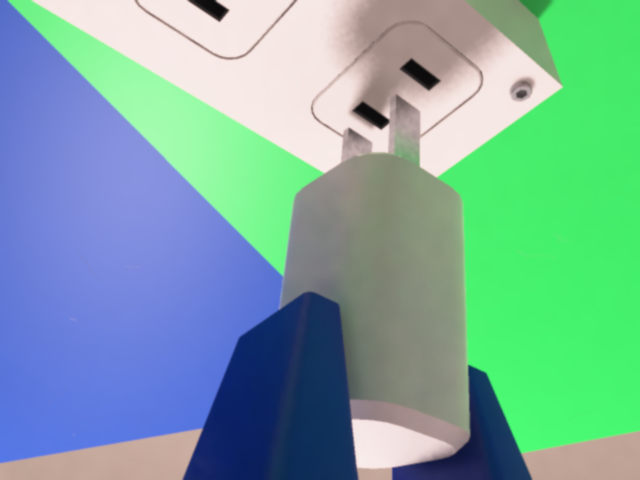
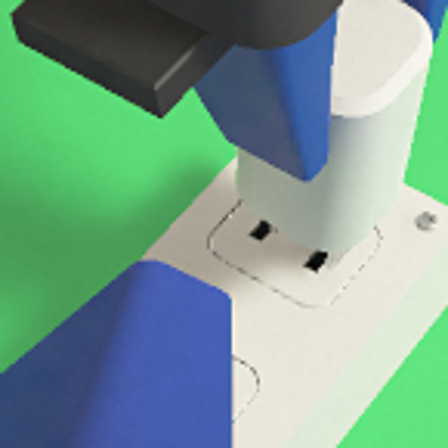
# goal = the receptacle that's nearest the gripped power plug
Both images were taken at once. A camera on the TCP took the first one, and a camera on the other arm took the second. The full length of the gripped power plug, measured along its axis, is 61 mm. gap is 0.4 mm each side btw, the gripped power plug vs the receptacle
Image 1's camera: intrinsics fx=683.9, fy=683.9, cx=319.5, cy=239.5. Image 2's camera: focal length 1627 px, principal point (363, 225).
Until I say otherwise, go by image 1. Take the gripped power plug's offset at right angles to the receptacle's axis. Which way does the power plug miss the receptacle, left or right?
left
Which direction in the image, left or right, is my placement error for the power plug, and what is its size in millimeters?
Left, 3.1 mm
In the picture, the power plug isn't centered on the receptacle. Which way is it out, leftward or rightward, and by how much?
Leftward, 3.1 mm
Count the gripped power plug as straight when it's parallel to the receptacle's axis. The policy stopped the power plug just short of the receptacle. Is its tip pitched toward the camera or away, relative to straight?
Its tip is pitched toward the camera.
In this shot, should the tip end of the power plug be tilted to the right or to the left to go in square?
It should be tilted to the left.
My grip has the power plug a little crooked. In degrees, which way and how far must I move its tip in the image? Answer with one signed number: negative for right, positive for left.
6°
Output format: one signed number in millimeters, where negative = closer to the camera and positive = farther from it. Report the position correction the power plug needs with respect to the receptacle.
-2.6
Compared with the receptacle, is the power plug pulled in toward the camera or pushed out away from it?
Pushed out
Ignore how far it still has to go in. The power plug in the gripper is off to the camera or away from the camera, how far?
Away from the camera, 2.6 mm.
